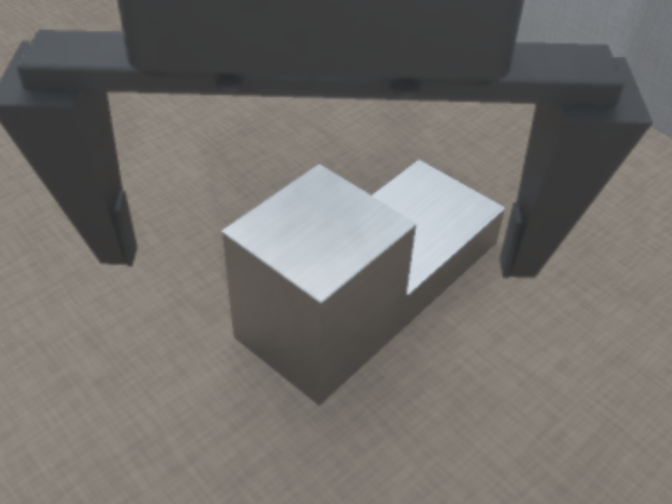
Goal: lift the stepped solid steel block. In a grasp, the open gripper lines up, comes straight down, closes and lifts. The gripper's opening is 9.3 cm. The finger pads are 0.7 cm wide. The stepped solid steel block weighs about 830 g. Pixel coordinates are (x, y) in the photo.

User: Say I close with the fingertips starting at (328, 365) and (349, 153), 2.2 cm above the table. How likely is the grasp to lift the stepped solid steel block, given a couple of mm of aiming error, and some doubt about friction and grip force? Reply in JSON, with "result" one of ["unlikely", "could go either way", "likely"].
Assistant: {"result": "could go either way"}
